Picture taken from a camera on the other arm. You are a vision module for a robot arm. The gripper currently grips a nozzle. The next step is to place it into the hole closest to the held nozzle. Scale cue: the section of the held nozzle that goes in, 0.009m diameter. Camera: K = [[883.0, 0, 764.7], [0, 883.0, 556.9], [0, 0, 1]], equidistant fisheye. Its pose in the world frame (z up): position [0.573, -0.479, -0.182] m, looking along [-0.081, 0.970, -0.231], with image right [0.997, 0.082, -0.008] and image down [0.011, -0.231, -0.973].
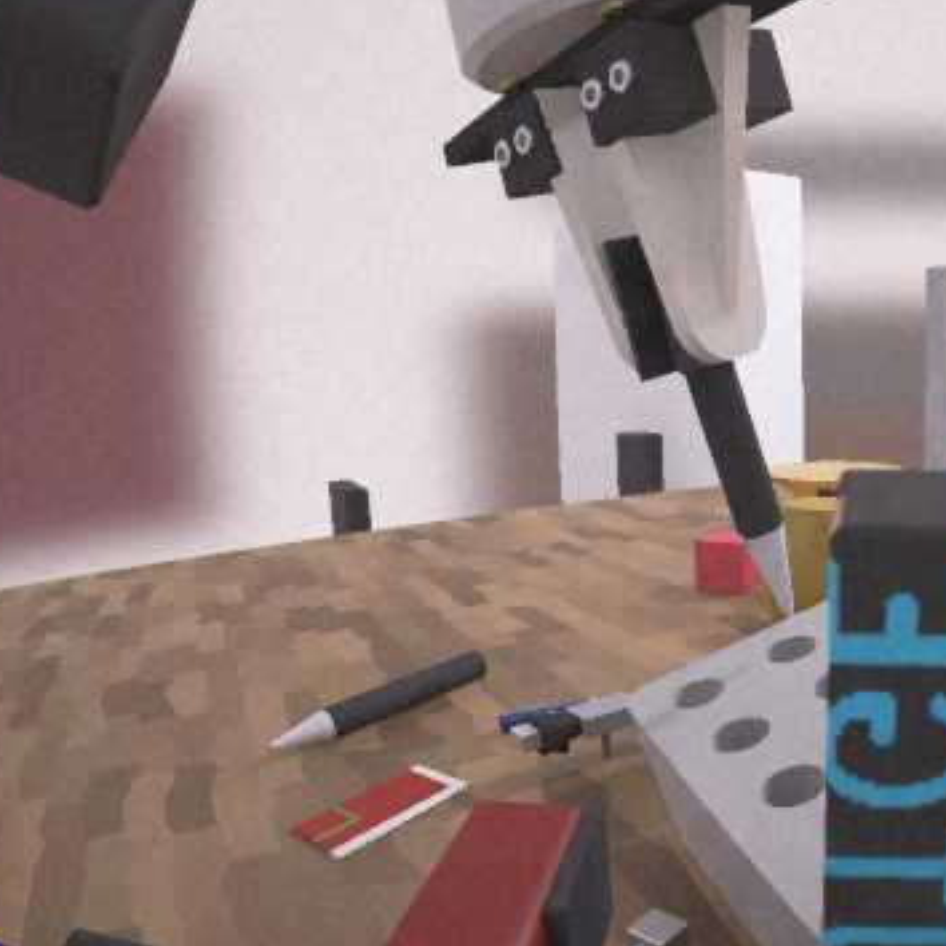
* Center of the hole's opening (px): x=790, y=649
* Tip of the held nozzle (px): x=790, y=615
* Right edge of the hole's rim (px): x=816, y=641
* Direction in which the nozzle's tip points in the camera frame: [0.30, 0.89, 0.34]

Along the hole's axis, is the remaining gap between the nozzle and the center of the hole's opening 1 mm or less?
No
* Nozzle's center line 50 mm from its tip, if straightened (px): x=722, y=387
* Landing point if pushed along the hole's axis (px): x=796, y=635

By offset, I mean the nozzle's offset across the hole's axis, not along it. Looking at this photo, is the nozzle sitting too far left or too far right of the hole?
It's sitting too far right.

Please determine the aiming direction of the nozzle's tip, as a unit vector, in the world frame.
[0.28, 0.15, -0.95]

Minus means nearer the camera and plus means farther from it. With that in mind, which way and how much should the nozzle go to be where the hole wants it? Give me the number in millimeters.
-5.5 mm

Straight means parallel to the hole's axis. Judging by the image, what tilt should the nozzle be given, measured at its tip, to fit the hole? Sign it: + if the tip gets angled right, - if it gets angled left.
-2°

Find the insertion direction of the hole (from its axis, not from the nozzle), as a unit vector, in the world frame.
[0.25, 0.14, -0.96]
